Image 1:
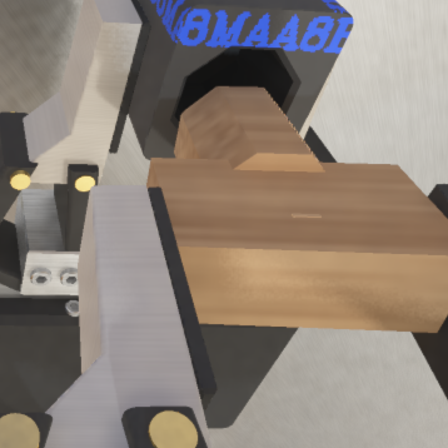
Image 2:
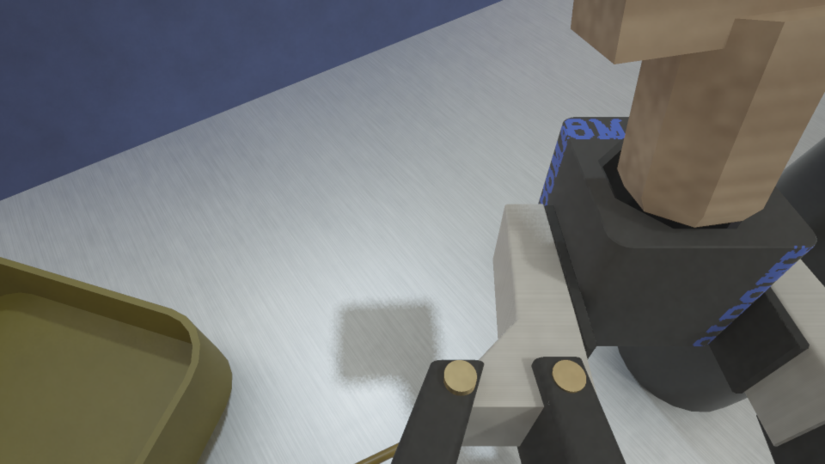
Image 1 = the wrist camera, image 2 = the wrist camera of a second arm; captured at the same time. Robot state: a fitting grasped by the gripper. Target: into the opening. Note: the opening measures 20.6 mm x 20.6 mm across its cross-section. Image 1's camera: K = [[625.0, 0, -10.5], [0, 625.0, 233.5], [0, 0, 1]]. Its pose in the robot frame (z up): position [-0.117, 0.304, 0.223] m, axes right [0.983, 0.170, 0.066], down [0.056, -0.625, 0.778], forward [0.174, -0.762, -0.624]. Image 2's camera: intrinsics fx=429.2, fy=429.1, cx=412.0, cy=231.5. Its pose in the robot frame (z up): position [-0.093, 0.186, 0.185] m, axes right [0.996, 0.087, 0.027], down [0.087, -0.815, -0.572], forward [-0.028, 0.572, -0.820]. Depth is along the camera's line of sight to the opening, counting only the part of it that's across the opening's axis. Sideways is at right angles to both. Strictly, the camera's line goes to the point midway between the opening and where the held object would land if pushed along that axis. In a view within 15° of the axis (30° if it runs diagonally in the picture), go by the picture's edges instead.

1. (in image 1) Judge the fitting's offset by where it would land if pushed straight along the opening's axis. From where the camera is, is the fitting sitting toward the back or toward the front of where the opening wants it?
back
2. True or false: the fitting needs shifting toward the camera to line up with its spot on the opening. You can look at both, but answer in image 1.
True
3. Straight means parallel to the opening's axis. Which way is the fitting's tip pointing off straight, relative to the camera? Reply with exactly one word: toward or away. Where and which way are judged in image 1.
away
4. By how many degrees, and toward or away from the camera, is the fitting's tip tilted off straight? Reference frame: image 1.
10 degrees, away from the camera.
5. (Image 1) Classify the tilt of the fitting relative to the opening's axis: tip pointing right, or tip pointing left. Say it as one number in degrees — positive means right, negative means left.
0
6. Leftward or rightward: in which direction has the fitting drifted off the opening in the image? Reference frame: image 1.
Leftward
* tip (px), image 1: [225, 127]
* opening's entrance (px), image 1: [234, 101]
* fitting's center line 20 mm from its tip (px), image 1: [254, 182]
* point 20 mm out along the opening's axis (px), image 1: [274, 167]
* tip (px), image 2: [686, 190]
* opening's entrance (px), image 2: [674, 178]
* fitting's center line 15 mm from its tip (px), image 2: [719, 99]
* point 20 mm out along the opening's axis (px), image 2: [743, 62]
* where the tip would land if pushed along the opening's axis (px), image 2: [681, 198]
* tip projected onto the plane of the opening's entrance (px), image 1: [222, 122]
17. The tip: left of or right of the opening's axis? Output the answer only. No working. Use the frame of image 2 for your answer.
right
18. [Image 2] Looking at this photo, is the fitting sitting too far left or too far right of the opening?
It's sitting too far right.
